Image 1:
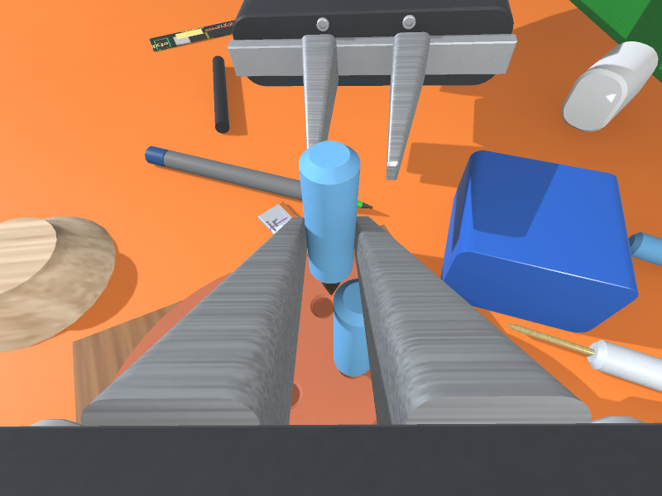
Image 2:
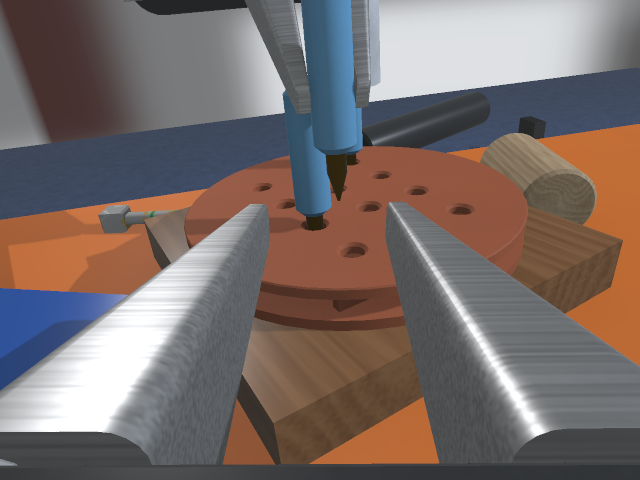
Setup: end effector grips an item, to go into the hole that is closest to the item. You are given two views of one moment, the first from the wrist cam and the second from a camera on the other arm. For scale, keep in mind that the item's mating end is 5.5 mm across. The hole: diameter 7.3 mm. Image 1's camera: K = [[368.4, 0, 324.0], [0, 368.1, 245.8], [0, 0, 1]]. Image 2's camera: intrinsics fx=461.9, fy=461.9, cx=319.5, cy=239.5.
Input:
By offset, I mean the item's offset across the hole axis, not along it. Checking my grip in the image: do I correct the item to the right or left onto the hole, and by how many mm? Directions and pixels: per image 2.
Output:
Right, 3 mm
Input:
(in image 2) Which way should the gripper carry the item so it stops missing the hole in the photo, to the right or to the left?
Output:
It should carry it to the right.
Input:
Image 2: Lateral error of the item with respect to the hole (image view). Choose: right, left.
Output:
Left
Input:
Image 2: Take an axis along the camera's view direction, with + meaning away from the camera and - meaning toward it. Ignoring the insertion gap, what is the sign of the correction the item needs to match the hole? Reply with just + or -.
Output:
-
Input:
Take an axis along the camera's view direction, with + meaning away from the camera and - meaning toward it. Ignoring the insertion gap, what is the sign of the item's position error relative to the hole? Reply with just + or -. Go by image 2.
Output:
+
